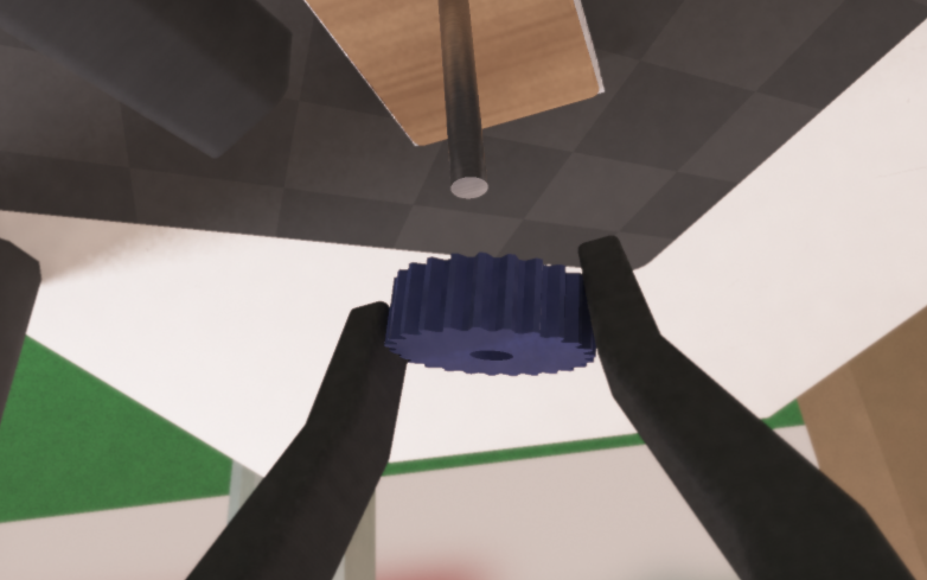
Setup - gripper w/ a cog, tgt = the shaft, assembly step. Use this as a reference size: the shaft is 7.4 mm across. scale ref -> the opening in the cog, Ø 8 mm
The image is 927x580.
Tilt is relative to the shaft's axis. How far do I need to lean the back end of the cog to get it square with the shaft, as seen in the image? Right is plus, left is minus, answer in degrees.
9°
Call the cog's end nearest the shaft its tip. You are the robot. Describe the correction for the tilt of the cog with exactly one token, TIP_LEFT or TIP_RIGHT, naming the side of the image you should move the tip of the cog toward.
TIP_LEFT
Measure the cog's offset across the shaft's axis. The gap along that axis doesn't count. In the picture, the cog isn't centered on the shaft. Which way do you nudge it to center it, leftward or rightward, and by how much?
Leftward, 3 mm
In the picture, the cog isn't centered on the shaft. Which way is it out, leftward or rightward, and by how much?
Rightward, 3 mm
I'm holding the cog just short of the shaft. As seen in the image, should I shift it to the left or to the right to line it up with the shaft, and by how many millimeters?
To the left, 3 mm
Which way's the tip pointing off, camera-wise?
Toward the camera.
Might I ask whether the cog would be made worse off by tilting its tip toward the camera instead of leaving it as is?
Yes
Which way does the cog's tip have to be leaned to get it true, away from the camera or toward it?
Away
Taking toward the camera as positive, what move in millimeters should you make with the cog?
4 mm
